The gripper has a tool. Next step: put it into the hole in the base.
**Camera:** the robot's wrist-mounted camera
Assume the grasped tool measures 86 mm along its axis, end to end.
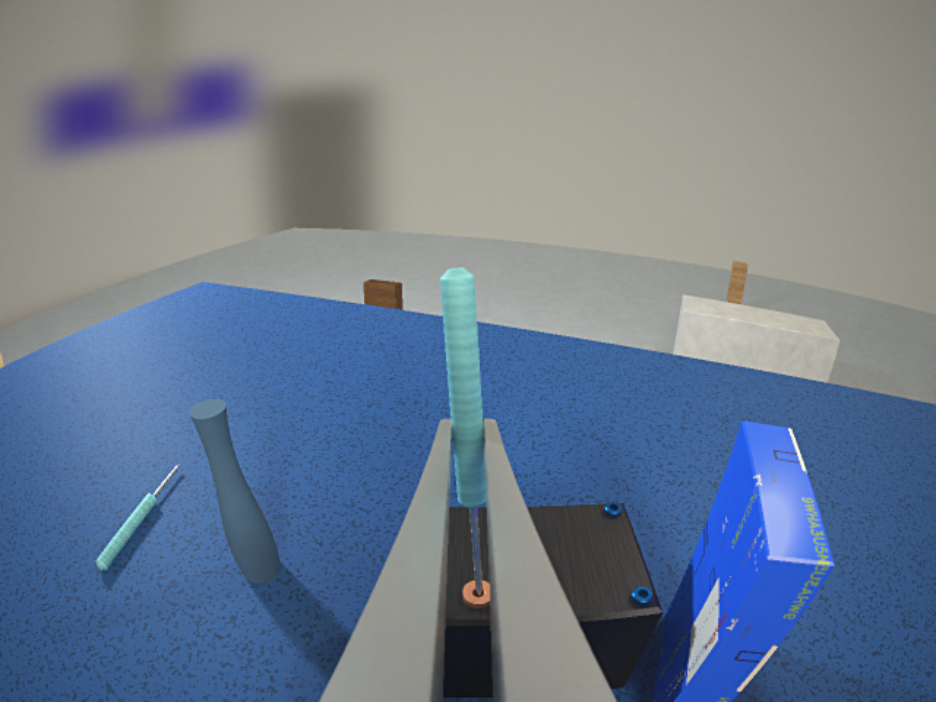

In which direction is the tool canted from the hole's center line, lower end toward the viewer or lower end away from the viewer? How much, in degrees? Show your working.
If it were straight, the tool would be seen about 37° from end-on
It's seen about 46° from end-on
Its rear end leans 46 - 37 = 9° away from the viewer, so its lower end points toward the viewer
So: 9 degrees toward
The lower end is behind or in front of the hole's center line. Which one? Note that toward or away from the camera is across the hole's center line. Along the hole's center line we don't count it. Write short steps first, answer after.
Lower end at (479, 595), hole at (478, 591)
Gap along the axis ≈ 1.1 mm
Pushed straight in, it lands at (479, 597)
Its miss has a component of 5.5 px toward the viewer
Scale that way ≈ 2.79 px/mm
Offset = 5.5 / 2.79 = 2.0 mm
So: In front
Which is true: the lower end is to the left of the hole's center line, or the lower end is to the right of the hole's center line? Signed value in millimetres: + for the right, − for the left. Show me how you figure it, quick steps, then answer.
Lower end at (479, 595), hole at (478, 591)
Gap along the axis ≈ 1.1 mm
Pushed straight in, it lands at (479, 597)
Its miss has a component of 1.4 px to the right
Scale that way ≈ 3.64 px/mm
Offset = 1.4 / 3.64 = 0.4 mm
So: 0.4
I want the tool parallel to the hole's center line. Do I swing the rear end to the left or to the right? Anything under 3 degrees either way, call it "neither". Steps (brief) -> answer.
Lower end at (479, 595)
50 mm back along its center line: (467, 431)
If it were straight, that would be at (484, 450)
The difference has a component of 17.2 px to the left
At about 4.64 px/mm, that's 17.2 / 4.64 = 3.7 mm
Its rear end leans asin(3.7 / 50) = 4° that way, so its lower end points to the right
So: Right
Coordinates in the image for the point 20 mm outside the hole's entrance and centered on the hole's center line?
(479, 544)
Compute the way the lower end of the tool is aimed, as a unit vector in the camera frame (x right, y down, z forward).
[0.06, 0.97, 0.25]
